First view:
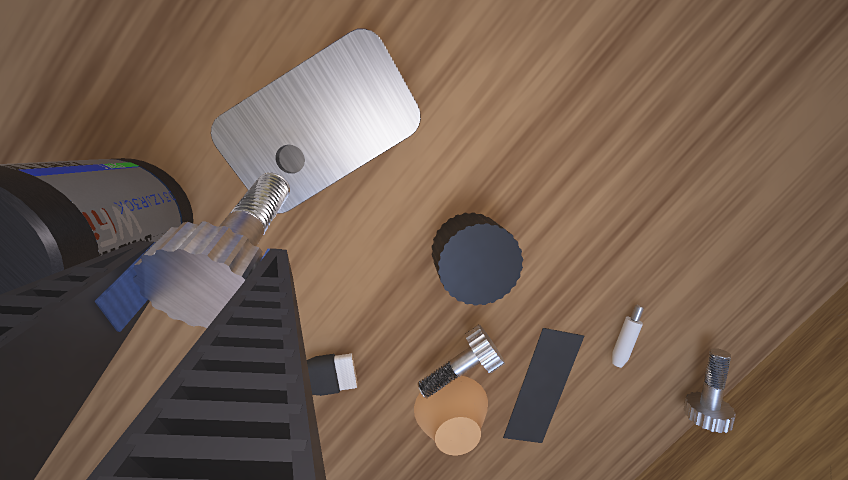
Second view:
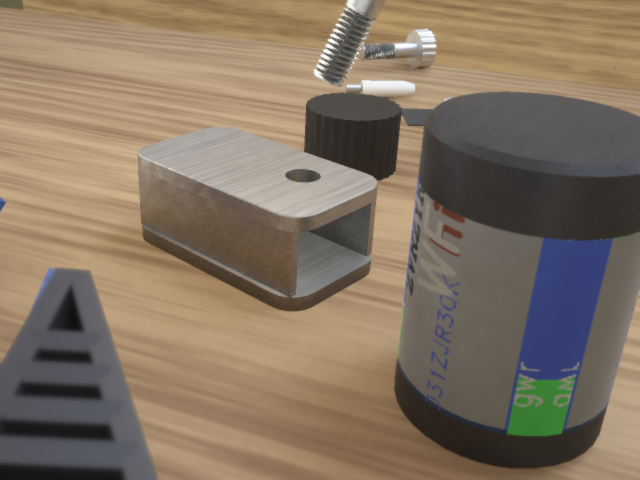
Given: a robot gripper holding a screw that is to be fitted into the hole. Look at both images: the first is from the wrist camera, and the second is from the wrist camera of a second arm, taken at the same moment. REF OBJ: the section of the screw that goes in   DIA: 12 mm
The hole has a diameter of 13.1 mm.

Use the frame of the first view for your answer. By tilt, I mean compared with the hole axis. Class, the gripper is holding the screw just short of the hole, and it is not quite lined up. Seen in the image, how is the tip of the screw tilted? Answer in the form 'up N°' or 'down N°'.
up 20.5°
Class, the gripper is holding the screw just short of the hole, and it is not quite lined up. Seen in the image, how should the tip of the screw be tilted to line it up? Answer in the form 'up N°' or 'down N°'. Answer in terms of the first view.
down 20.5°
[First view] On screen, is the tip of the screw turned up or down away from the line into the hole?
up
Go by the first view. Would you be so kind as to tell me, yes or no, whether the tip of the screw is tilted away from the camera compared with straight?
No
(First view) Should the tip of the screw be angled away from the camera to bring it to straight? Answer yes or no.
yes
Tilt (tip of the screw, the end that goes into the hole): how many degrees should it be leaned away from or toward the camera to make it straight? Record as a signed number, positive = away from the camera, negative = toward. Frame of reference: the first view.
11.4°
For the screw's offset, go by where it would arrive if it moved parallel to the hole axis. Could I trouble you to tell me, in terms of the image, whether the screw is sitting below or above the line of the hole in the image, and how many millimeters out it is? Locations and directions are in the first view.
Below, 9 mm
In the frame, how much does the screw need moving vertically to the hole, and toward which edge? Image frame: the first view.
9 mm, toward the top edge
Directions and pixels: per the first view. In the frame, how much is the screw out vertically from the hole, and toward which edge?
9 mm, toward the bottom edge
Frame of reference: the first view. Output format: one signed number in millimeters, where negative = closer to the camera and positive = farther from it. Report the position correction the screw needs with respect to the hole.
1
